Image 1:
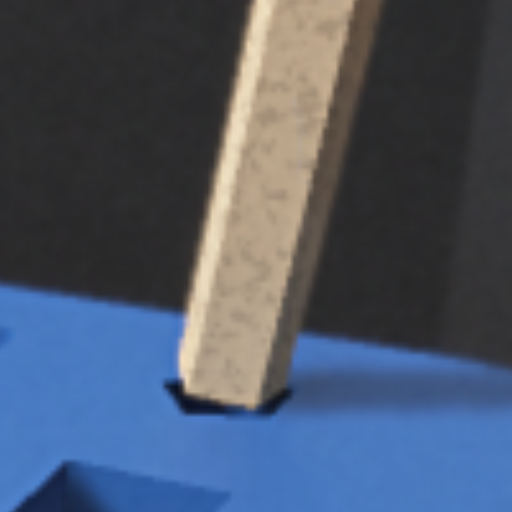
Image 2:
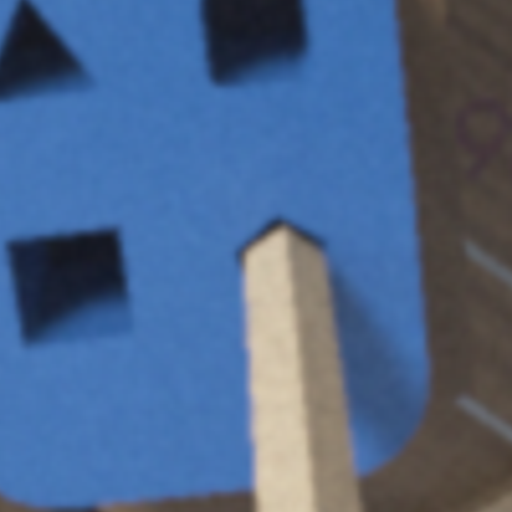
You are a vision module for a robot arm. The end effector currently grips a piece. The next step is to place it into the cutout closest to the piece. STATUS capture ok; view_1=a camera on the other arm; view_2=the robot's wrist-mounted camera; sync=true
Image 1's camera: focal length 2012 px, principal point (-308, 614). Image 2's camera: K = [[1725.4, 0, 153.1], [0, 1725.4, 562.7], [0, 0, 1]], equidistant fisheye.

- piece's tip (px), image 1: (227, 386)
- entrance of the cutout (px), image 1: (227, 393)
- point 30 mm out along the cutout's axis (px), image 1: (263, 5)
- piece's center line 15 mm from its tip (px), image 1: (269, 205)
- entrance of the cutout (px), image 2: (283, 263)
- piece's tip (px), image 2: (283, 264)
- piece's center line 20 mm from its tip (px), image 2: (292, 350)
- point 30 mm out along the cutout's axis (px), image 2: (292, 362)
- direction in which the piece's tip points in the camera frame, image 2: [0.02, -0.57, 0.82]
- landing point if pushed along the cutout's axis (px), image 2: (283, 262)
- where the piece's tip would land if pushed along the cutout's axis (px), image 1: (227, 393)
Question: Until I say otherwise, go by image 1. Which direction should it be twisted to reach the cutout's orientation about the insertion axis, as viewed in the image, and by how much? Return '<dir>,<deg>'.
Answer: counterclockwise,7
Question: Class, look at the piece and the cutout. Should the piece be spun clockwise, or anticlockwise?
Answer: anticlockwise
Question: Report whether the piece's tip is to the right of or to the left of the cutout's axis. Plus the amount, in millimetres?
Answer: 0 mm
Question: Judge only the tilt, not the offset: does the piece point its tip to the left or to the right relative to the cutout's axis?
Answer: left
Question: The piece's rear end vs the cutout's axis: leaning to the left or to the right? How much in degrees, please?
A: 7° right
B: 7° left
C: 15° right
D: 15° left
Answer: A
